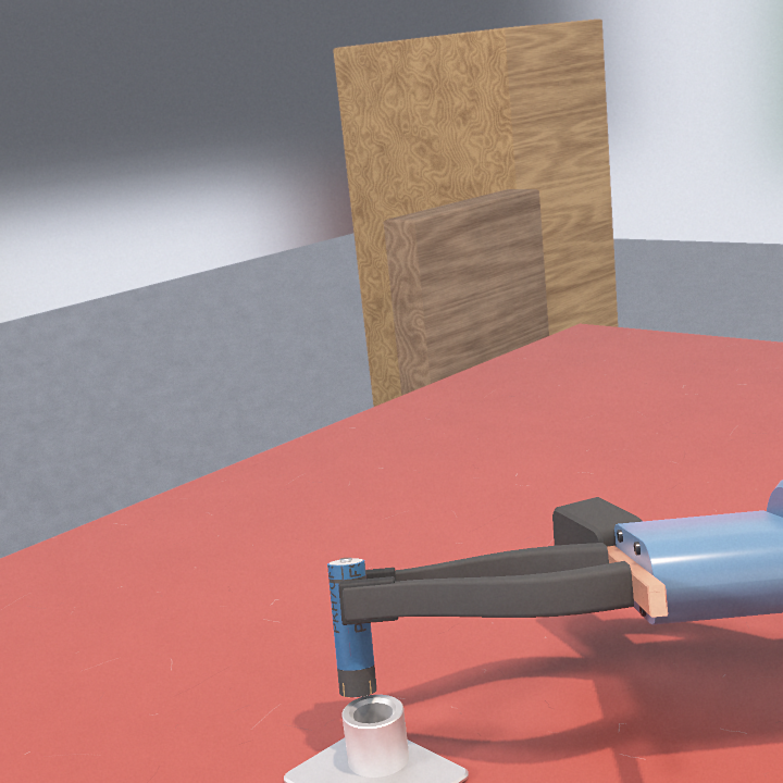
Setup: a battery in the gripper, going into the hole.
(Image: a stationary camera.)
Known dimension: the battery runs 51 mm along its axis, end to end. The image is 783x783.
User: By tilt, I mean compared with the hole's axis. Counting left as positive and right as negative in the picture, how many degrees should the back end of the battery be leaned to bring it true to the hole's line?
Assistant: 2°

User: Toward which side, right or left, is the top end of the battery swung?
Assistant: right

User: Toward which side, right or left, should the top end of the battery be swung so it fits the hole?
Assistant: left

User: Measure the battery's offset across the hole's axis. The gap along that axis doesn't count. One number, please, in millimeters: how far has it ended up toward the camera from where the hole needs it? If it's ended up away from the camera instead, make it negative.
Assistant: -11 mm

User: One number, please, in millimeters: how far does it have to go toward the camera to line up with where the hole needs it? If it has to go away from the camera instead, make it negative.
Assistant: +11 mm

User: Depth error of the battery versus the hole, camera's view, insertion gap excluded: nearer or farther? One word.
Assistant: farther

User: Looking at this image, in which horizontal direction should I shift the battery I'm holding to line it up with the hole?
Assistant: To the right.

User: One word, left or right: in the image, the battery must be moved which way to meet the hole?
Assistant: right

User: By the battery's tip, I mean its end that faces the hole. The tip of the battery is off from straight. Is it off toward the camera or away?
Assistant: toward

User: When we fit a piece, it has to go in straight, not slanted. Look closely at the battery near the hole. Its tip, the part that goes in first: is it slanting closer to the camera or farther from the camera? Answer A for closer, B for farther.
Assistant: A
